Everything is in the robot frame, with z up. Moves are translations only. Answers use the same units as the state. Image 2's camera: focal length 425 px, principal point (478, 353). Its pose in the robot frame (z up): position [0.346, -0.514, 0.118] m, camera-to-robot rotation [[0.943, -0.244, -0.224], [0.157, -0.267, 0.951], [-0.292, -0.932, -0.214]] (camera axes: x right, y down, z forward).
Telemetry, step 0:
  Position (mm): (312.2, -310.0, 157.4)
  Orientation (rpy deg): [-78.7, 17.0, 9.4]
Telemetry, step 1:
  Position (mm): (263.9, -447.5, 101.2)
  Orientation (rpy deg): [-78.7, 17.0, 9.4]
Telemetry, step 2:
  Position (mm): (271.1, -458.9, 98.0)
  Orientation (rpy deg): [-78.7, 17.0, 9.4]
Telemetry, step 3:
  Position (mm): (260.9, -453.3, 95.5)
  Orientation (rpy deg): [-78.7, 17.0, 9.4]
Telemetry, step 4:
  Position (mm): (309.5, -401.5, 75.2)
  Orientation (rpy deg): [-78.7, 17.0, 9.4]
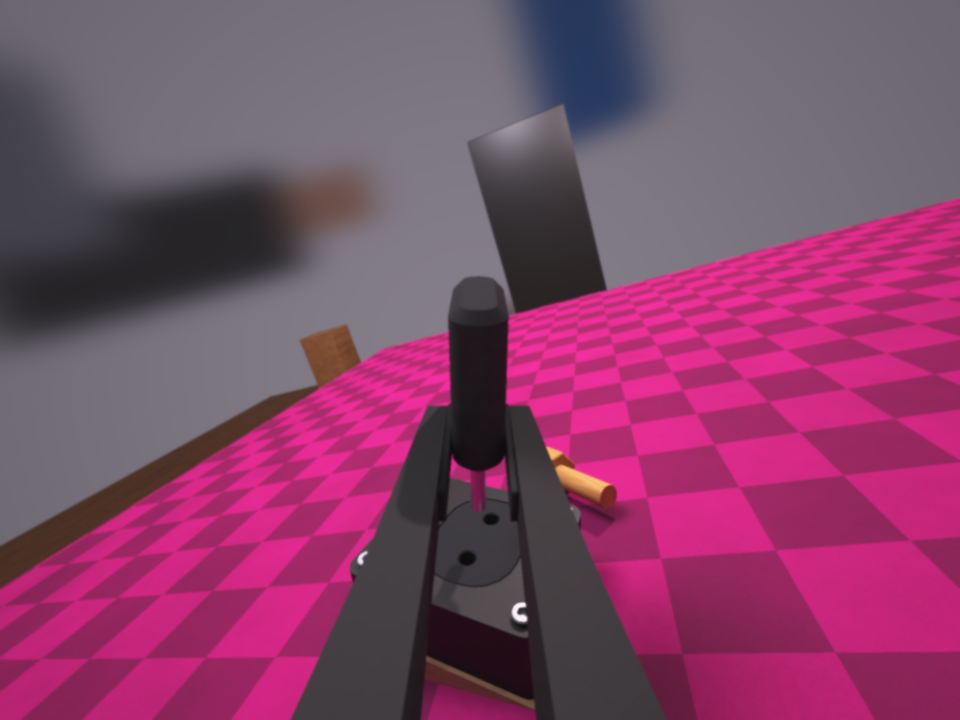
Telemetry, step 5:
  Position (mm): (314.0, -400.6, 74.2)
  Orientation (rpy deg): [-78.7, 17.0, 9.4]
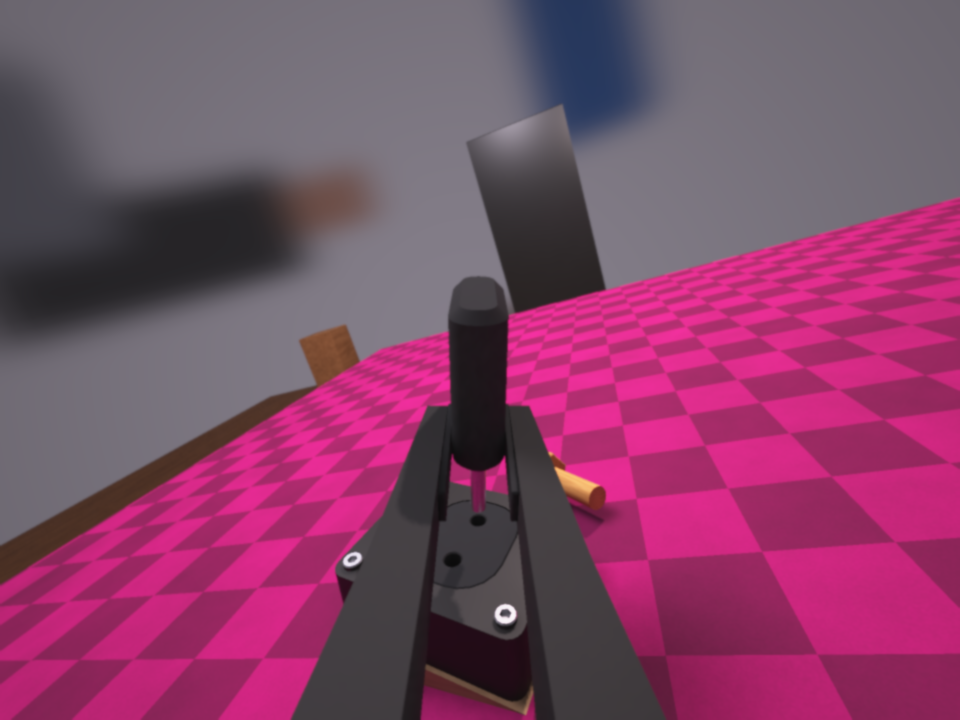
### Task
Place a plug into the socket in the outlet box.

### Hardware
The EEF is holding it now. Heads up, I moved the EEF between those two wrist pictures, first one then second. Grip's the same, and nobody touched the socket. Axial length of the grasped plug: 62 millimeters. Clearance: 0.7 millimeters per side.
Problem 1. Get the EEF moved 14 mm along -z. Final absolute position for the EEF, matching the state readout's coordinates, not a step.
(314.0, -400.6, 60.2)
